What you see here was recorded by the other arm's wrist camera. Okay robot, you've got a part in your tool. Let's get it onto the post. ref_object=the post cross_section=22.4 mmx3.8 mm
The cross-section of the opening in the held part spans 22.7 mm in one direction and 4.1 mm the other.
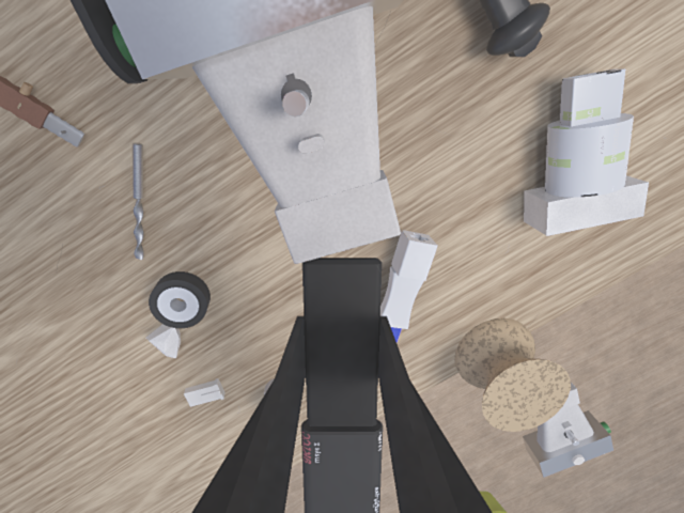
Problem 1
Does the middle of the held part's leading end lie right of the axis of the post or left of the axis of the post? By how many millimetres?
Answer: 1.2 mm right

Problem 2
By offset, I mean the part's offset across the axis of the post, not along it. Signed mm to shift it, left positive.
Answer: 1.2 mm

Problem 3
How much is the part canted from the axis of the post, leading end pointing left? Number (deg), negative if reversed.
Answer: -16

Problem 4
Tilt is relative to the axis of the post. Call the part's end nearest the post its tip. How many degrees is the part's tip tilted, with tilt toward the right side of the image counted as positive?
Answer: 16°

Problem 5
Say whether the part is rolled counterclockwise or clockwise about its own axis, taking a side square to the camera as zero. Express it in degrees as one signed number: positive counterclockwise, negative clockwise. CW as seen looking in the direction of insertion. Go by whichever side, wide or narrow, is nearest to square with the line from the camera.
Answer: -5

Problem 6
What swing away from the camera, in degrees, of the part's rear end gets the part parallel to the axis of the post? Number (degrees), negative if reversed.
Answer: 6

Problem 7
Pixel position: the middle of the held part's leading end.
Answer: [346, 242]

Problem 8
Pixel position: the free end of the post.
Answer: [341, 258]

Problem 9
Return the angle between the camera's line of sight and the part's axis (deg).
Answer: 69

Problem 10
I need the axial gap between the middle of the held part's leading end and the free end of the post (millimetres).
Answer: 4.7

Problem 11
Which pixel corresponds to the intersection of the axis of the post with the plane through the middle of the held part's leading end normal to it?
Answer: [341, 242]
